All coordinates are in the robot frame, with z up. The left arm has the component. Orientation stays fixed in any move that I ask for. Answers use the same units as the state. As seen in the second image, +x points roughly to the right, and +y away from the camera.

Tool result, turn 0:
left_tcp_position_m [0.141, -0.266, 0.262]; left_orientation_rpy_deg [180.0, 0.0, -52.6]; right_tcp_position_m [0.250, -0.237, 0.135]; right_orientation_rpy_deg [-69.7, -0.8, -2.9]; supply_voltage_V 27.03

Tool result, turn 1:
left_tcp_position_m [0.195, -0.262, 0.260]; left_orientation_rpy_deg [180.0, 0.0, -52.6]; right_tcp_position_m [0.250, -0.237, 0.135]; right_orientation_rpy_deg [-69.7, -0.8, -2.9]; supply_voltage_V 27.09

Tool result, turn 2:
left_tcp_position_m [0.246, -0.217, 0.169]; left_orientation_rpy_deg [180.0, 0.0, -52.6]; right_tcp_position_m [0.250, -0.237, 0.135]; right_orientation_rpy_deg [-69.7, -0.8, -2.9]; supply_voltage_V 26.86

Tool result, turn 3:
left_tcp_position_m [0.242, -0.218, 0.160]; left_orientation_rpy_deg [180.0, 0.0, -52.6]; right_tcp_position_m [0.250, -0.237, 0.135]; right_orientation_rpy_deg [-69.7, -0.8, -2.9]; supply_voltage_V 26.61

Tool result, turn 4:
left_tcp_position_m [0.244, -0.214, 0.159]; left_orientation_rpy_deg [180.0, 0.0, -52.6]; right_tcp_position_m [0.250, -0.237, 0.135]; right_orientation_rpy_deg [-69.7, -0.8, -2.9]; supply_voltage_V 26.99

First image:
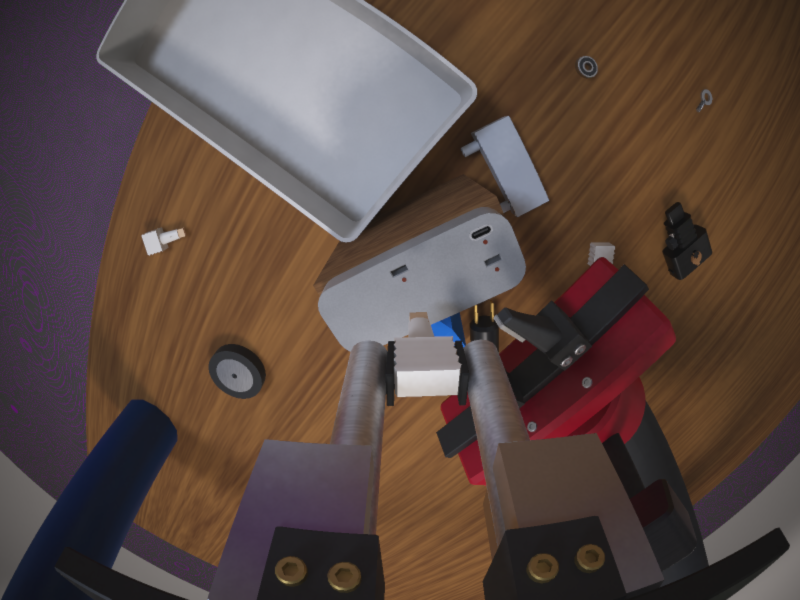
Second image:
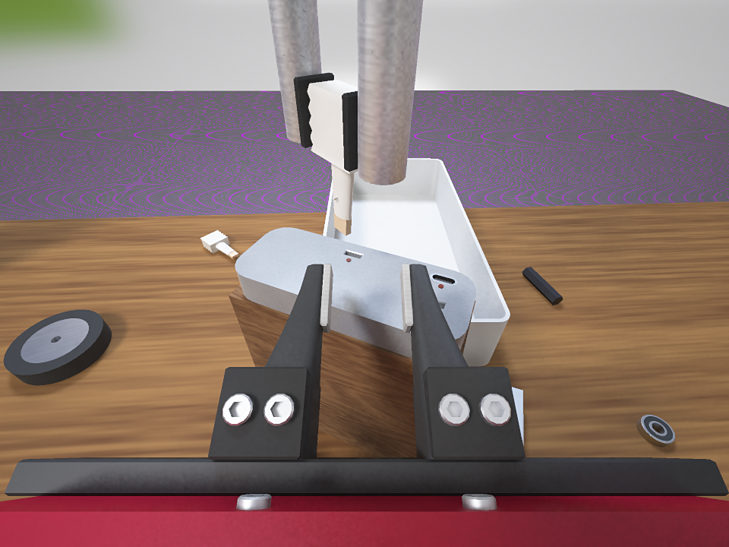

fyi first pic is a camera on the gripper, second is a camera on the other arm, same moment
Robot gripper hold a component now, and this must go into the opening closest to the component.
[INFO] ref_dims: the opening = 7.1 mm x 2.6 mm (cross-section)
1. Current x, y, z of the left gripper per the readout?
[0.244, -0.214, 0.159]

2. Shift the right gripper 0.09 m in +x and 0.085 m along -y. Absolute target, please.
[0.340, -0.322, 0.135]

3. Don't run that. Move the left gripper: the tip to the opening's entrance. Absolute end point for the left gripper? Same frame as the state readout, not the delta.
[0.248, -0.202, 0.139]

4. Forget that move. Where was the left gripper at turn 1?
[0.195, -0.262, 0.260]
